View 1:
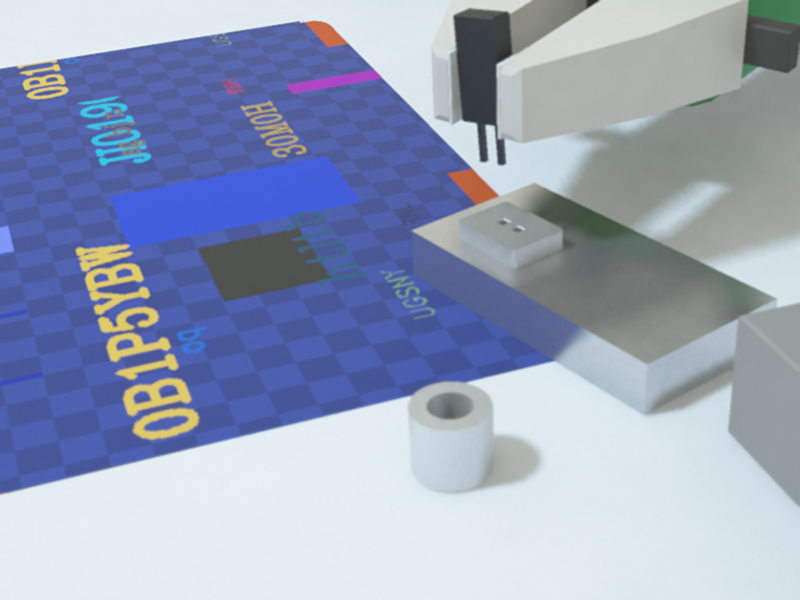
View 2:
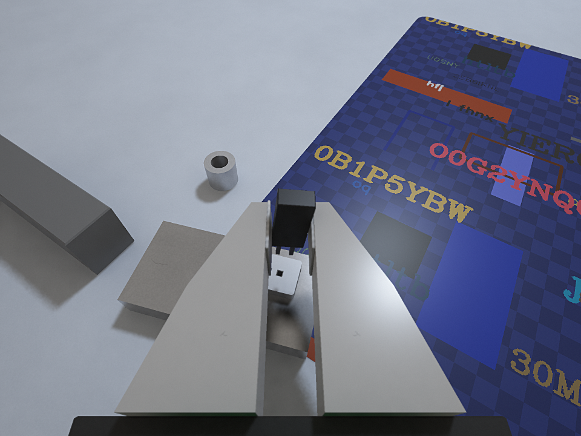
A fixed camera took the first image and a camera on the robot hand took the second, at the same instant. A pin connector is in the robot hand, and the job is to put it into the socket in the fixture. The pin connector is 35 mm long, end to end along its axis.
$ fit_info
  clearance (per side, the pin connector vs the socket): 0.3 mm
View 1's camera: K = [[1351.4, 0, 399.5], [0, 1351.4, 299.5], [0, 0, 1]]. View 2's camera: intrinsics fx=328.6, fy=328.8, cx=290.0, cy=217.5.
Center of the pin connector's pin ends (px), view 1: (493, 162)
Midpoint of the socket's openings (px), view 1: (510, 225)
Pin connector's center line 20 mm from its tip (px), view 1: (486, 80)
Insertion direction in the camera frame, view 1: [0.05, 0.86, 0.50]
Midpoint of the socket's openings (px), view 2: (273, 271)
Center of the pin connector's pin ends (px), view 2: (284, 253)
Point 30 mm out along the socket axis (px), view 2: (271, 233)
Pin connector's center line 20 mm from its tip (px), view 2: (290, 225)
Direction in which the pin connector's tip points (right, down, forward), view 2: [-0.12, 0.54, 0.83]
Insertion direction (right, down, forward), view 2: [-0.02, 0.57, 0.82]
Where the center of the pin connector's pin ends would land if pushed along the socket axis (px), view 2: (284, 270)
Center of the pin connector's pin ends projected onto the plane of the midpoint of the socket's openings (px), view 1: (493, 221)
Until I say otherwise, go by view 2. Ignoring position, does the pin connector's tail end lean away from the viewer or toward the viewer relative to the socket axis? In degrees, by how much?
Toward, 2°
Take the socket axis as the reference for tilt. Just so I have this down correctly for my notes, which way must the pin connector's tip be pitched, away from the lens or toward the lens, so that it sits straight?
Toward
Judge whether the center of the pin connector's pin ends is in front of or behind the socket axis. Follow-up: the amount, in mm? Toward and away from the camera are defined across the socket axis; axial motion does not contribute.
Behind, 0.4 mm
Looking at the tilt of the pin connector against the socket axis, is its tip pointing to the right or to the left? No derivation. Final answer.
Left
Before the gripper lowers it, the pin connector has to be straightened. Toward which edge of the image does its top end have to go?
Left
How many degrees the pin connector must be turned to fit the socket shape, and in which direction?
15° clockwise
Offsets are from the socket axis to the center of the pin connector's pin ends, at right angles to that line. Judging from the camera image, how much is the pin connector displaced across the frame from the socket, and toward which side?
4.3 mm toward the right
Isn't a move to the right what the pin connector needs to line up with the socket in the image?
No
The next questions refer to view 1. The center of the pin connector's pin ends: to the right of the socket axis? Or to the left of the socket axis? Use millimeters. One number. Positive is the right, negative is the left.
-3.8
